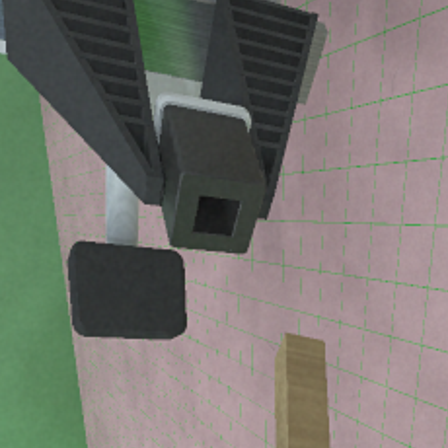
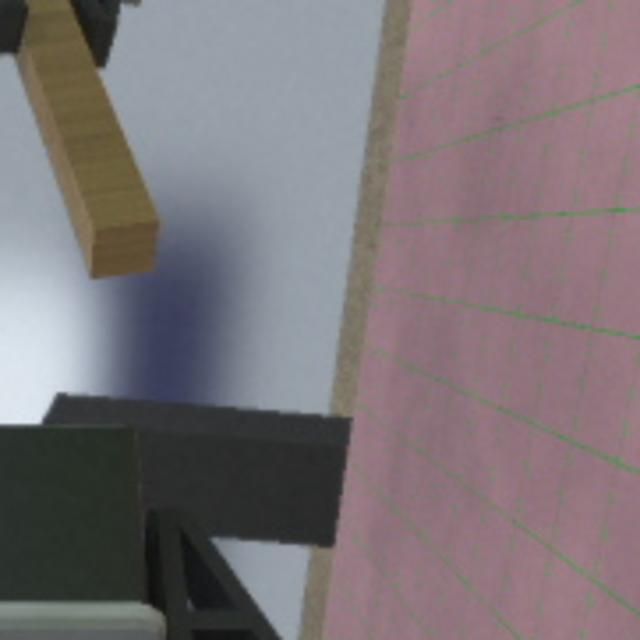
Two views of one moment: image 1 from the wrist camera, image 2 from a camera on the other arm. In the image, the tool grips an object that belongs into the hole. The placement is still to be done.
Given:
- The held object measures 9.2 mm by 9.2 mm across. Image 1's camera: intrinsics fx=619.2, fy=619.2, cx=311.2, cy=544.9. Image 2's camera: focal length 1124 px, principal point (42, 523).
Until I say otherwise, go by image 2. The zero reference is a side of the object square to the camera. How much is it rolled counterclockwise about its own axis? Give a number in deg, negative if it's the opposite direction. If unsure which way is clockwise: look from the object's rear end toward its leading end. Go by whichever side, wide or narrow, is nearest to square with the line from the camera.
20
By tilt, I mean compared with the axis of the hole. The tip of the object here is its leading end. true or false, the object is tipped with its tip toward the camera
false
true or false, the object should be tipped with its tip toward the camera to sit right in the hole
true
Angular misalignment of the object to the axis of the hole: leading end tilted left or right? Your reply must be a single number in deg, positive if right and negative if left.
12
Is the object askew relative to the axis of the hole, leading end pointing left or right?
right
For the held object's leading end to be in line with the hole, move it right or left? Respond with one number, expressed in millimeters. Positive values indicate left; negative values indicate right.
11.3
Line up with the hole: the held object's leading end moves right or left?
left
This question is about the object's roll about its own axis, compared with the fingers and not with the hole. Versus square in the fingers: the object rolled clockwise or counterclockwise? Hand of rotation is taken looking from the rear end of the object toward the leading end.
clockwise
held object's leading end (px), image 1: (299, 350)
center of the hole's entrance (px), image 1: (216, 217)
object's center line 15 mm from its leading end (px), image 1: (300, 403)
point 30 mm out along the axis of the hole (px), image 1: (242, 311)
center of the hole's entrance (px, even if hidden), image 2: (42, 482)
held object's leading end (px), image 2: (124, 250)
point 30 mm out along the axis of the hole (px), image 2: (42, 304)
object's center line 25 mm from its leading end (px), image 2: (81, 138)
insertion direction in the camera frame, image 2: [0.00, 0.80, -0.59]
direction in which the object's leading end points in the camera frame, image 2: [0.21, 0.81, -0.55]
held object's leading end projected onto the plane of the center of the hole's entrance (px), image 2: (139, 482)
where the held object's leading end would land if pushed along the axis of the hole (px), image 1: (260, 222)
